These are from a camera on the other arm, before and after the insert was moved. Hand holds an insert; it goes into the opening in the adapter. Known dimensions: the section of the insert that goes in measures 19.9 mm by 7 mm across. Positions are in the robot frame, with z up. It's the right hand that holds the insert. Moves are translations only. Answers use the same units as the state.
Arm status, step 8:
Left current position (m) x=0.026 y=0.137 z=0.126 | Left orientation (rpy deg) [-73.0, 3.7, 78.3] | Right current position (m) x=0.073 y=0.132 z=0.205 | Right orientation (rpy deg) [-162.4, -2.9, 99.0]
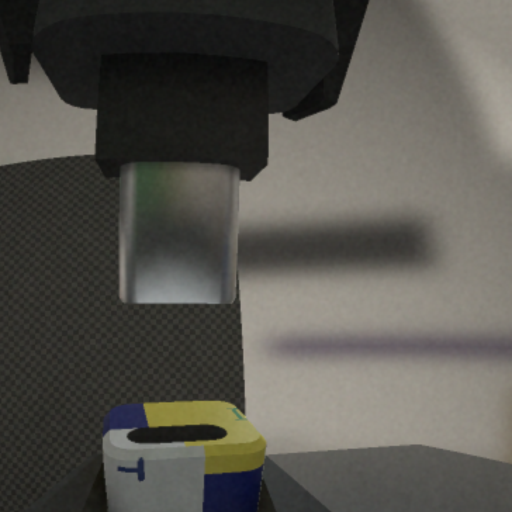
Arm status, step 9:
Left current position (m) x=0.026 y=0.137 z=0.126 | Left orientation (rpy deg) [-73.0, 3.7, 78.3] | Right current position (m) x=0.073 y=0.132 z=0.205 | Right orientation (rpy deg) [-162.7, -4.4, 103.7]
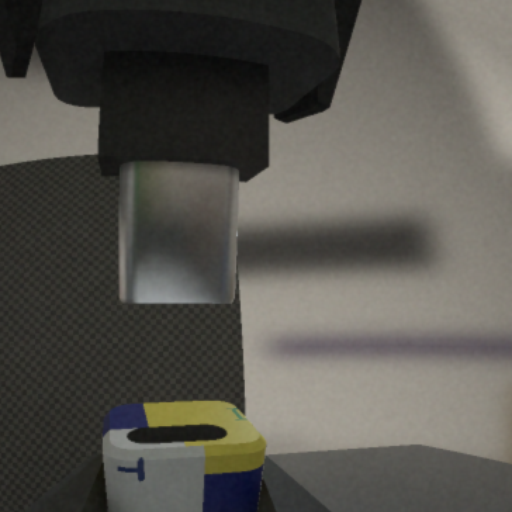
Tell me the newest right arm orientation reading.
[-162.7, -4.4, 103.7]
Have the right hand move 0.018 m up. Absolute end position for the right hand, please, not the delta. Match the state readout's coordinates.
x=0.073 y=0.132 z=0.223
